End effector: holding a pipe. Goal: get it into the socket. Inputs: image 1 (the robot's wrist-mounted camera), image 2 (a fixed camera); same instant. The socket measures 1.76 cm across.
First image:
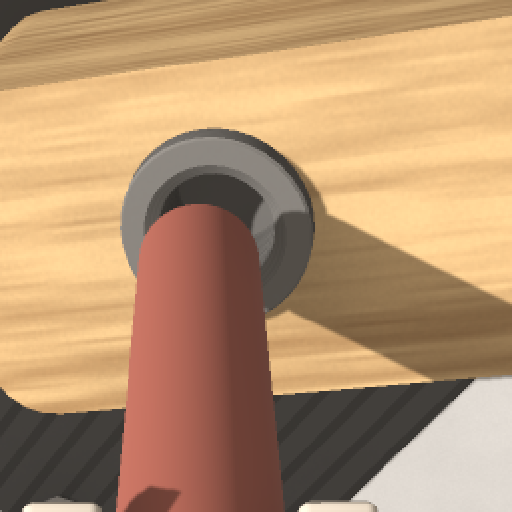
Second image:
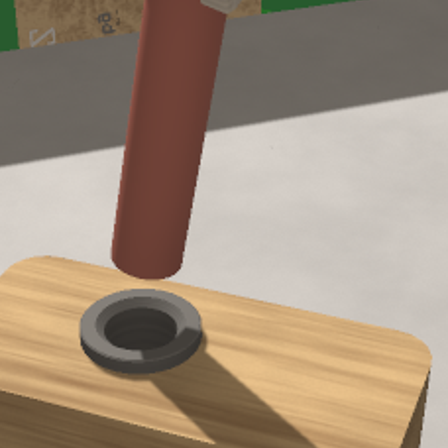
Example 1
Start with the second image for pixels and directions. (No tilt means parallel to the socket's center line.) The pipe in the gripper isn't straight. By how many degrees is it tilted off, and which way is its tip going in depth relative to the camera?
3°, tip away from the camera
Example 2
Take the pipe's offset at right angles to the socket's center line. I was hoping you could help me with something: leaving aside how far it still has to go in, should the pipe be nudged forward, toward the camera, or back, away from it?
forward
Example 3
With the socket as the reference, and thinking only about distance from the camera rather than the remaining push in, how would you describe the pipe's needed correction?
Closer to the camera
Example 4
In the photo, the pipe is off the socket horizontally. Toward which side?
The right side
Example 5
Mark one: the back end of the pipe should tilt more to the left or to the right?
left
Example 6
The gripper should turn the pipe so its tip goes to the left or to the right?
So the tip goes to the right.
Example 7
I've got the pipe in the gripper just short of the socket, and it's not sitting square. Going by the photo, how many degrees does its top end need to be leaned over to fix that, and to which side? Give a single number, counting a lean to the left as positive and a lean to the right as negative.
9°
